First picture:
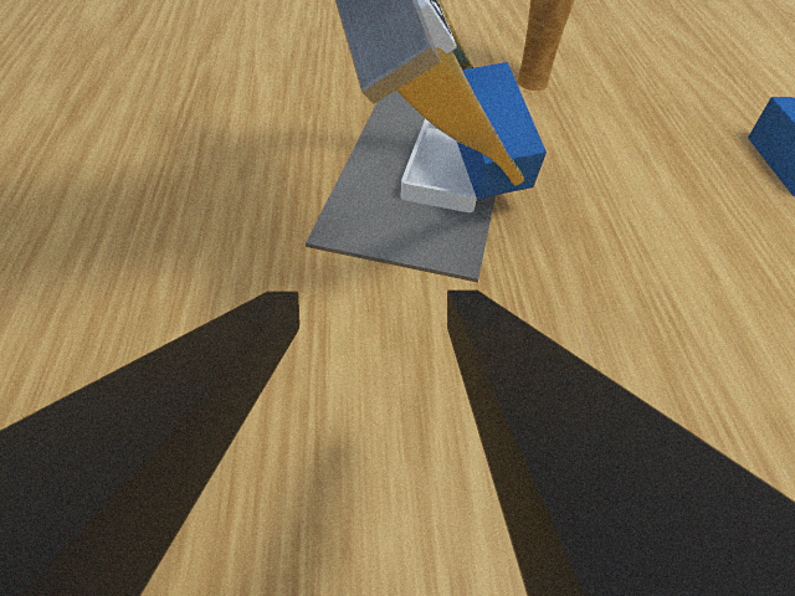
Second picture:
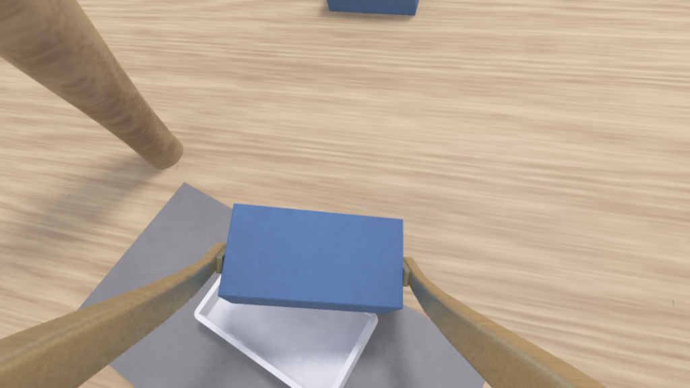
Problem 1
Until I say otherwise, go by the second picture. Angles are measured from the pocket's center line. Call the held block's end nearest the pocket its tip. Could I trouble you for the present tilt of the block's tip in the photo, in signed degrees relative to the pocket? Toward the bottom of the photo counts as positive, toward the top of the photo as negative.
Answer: -7.0°
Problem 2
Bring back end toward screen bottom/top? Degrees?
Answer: Toward screen top, 7.0°
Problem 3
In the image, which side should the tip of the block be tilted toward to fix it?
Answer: Right
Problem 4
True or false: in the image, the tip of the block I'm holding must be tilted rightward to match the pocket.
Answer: True
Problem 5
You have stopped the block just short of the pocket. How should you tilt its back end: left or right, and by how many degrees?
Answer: Left, 15.3°
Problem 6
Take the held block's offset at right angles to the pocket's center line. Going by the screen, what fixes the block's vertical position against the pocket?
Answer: Bring it lower
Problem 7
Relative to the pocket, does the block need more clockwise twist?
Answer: Yes.
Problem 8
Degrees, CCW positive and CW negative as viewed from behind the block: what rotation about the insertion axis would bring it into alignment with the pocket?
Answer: -27.7°
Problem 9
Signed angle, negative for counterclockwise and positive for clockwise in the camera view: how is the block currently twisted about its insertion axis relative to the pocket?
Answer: -27.7°
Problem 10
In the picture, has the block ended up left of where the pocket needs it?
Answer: No
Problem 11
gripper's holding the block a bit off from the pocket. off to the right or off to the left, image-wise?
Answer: to the right
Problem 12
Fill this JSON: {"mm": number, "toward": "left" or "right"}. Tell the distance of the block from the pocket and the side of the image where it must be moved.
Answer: {"mm": 12.0, "toward": "left"}
